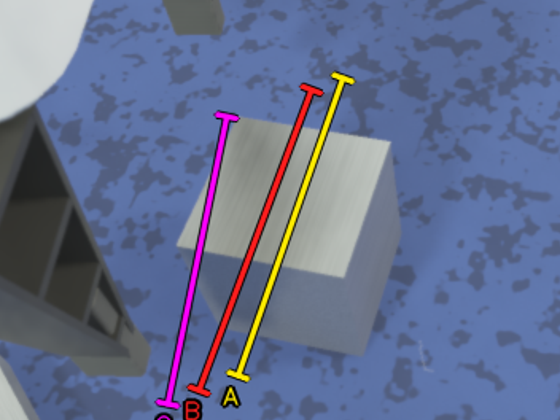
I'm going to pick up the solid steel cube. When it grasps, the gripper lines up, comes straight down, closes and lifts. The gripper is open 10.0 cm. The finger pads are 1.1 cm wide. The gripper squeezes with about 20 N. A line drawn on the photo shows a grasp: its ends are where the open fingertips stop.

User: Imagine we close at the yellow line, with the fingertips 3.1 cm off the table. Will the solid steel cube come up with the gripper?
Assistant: Yes.
